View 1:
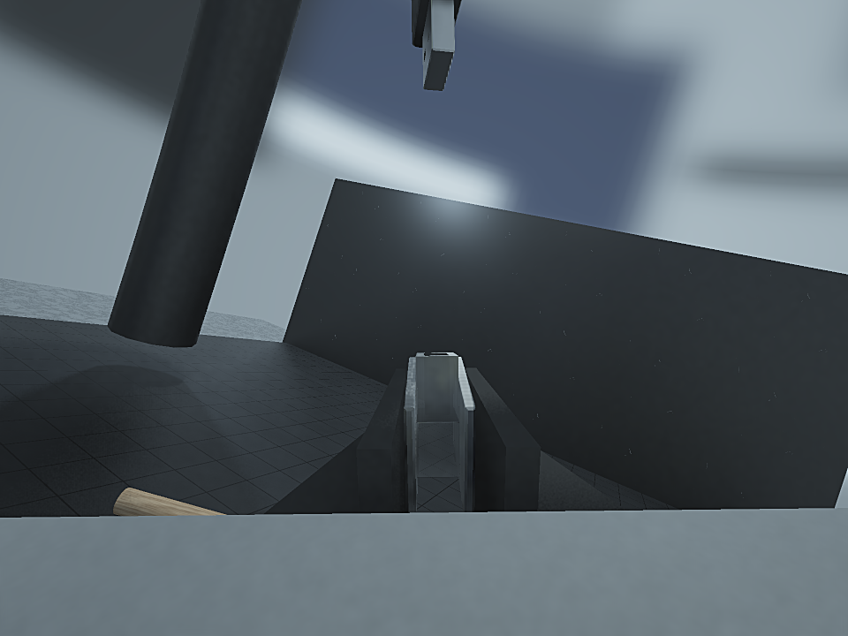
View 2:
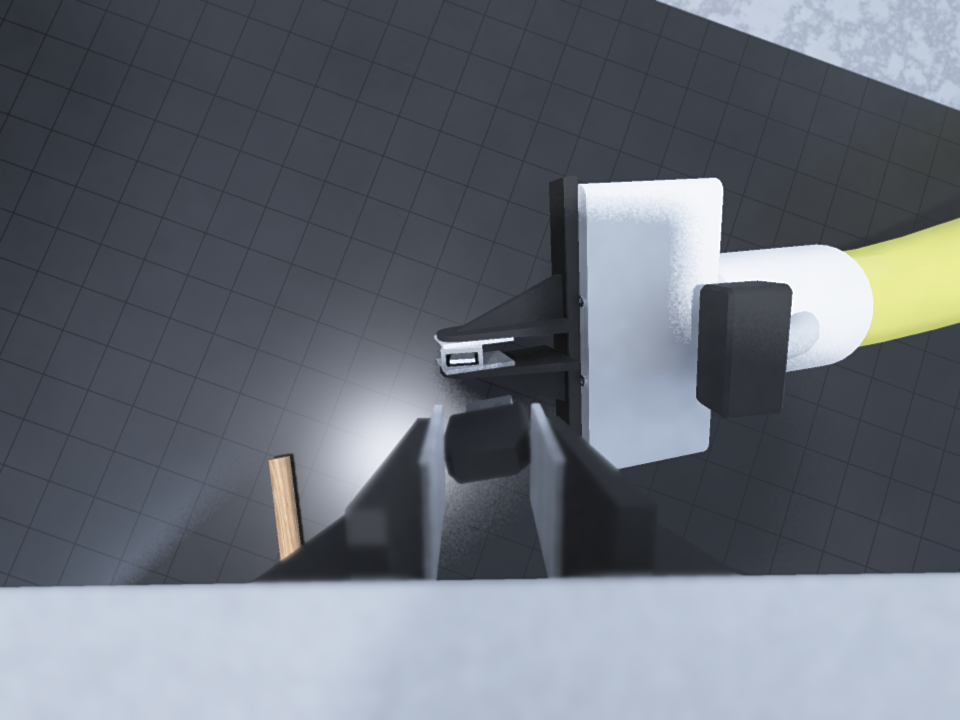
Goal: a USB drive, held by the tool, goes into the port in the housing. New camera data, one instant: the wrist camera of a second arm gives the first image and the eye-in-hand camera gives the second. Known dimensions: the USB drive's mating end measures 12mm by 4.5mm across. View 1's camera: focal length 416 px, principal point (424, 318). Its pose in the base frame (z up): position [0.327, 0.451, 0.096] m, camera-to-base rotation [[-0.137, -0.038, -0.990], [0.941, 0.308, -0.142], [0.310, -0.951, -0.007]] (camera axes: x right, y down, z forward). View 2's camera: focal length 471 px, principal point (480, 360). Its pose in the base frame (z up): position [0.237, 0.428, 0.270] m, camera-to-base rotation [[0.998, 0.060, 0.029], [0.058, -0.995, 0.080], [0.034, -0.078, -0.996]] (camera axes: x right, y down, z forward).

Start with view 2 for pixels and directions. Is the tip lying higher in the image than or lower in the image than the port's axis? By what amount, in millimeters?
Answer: 1.6 mm higher
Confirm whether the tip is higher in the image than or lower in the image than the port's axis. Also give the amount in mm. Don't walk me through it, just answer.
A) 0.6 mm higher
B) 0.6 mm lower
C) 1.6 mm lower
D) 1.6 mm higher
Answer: D
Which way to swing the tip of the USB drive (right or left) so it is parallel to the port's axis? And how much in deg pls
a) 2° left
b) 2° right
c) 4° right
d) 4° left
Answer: d
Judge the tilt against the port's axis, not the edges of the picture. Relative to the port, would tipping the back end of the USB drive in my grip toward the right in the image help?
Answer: Yes
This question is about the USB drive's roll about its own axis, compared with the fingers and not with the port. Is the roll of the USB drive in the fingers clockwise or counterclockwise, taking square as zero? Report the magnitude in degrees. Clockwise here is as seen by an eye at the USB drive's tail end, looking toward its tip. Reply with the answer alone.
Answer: 12° counterclockwise
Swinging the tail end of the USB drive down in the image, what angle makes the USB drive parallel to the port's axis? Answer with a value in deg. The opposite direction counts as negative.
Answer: 0
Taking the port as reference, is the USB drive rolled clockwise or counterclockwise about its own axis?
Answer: Counterclockwise
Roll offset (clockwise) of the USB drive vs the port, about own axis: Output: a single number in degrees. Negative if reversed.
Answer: -8
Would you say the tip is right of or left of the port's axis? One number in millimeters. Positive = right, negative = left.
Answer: 8.9
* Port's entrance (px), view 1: (435, 354)
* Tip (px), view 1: (438, 72)
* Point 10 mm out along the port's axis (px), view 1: (435, 308)
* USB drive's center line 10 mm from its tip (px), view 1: (437, 26)
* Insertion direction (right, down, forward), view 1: [0.01, 1.00, -0.04]
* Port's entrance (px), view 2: (462, 359)
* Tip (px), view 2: (490, 406)
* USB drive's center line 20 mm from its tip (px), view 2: (488, 437)
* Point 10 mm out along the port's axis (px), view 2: (461, 366)
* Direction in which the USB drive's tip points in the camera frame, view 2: [0.05, -0.26, 0.97]
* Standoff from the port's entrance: 57.4 mm
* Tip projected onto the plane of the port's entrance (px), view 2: (485, 355)
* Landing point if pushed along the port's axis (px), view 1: (442, 356)
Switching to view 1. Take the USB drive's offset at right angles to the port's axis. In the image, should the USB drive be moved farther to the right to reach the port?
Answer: No
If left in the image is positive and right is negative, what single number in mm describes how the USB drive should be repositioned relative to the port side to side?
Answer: +1.3 mm
